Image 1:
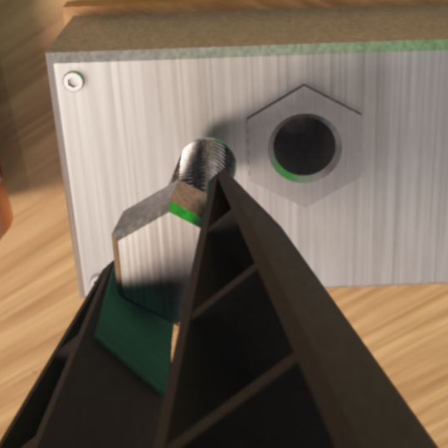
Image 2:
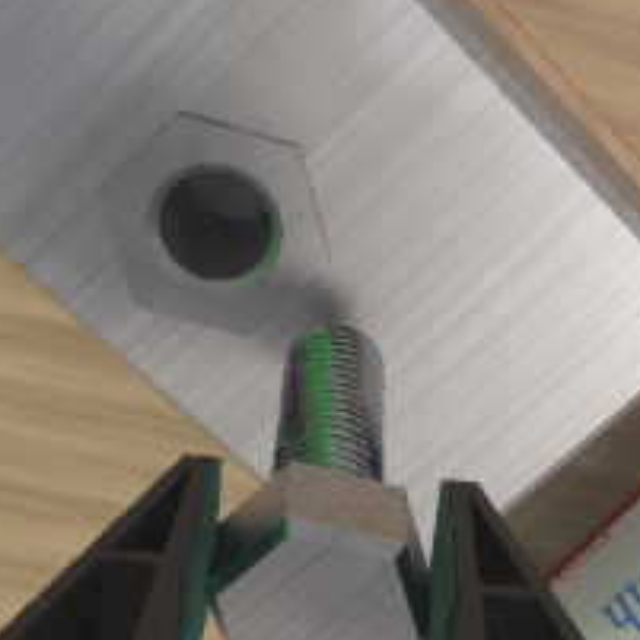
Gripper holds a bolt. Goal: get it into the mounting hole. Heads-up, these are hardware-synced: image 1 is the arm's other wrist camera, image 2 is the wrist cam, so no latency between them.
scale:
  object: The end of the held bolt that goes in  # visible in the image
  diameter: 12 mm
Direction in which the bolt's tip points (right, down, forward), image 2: [-0.04, -0.52, 0.86]
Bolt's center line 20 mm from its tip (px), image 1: (196, 199)
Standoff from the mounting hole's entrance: 0.7 cm
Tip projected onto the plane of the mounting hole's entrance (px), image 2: (337, 347)
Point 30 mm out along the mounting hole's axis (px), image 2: (180, 317)
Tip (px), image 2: (335, 367)
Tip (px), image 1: (208, 163)
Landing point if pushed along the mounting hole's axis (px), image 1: (209, 151)
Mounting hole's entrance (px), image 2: (214, 229)
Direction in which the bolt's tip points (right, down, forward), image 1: [0.05, -0.38, 0.93]
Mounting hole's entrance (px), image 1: (304, 148)
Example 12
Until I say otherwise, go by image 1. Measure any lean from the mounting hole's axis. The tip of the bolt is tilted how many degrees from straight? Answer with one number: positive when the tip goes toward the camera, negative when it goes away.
-4°
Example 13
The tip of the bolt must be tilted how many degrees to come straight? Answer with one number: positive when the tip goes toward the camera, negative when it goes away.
+4°
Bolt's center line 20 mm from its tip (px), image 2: (329, 453)
